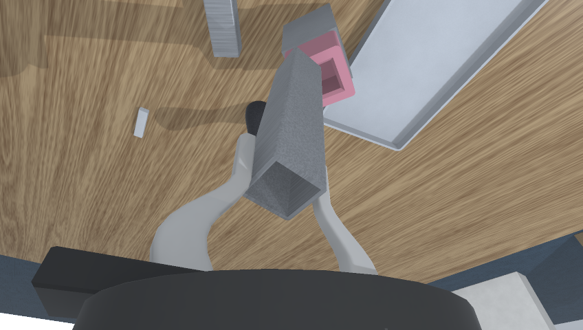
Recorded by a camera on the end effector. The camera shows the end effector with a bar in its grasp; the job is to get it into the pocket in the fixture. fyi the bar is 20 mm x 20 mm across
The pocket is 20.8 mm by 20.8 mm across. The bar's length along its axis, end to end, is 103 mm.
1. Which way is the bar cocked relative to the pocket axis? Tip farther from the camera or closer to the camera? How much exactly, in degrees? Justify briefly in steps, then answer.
Tip at (298, 70)
50 mm back along its center line: (293, 109)
If it were straight, that would be at (299, 121)
The difference has a component of 11.7 px closer to the camera
At about 1.78 px/mm, that's 11.7 / 1.78 = 6.6 mm
Its rear end leans asin(6.6 / 50) = 8° that way, so its tip points farther from the camera
Answer: farther, 8°
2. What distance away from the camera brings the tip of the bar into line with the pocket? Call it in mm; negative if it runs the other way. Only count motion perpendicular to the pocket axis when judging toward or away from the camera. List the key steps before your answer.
Tip at (298, 70), pocket at (320, 82)
Gap along the axis ≈ 5.8 mm
Pushed straight in, it lands at (298, 65)
Its miss has a component of 18.8 px closer to the camera
Scale that way ≈ 1.49 px/mm
Offset = 18.8 / 1.49 = 12.6 mm
Answer: 12.6
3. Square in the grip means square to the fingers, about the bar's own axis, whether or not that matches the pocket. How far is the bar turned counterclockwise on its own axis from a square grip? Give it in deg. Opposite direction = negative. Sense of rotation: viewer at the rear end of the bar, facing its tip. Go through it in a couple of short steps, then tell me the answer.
Across its tip, its midline runs from (284, 59) to (311, 80)
Square in the fingers, that would run from (283, 61) to (312, 78)
So it's rolled about 9° clockwise
Answer: -9
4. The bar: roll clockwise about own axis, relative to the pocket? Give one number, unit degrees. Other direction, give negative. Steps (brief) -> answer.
Across its tip, its midline runs from (284, 59) to (311, 80)
Matched to the pocket, that would run from (291, 54) to (304, 85)
So it's rolled about 27° counterclockwise
Answer: -27
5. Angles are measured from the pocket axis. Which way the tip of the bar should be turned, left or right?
It should be turned to the left.
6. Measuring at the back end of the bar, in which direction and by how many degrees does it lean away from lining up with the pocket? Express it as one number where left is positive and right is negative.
+3°
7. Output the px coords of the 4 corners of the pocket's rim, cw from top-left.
(299, 74), (330, 61), (341, 89), (311, 100)
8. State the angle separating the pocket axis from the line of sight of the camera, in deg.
30°
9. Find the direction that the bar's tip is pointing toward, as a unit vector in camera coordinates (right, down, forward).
[0.07, -0.63, 0.78]
